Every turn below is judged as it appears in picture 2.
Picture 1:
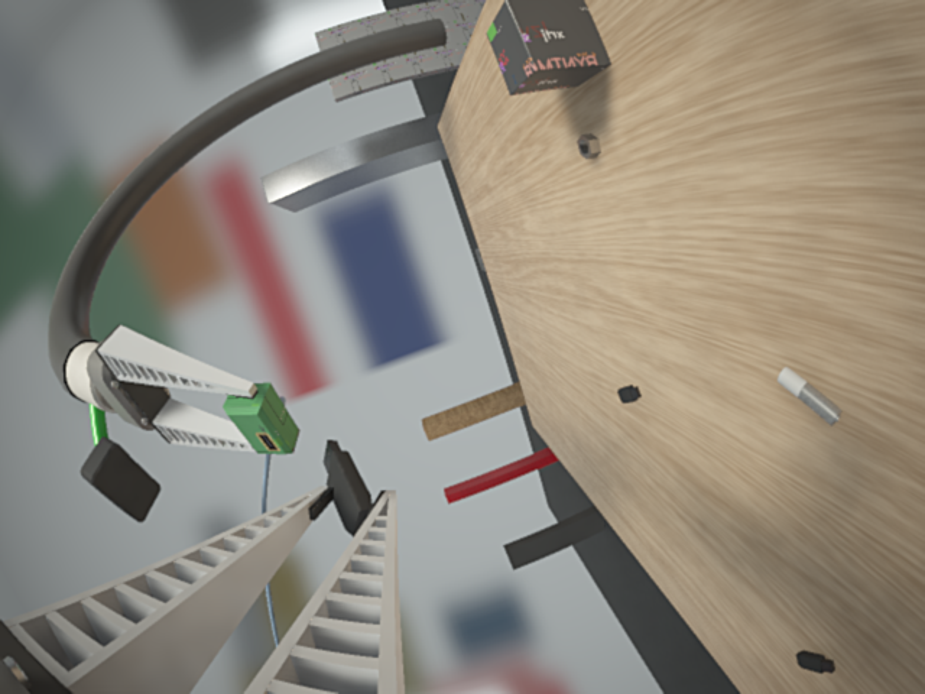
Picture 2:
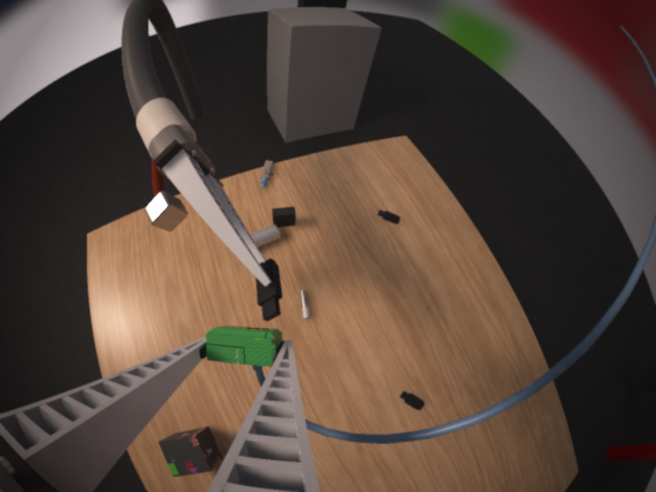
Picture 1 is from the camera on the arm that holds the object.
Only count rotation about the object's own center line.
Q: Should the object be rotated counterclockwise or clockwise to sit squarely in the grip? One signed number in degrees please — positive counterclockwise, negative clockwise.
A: -22.3

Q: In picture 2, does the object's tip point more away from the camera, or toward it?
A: toward
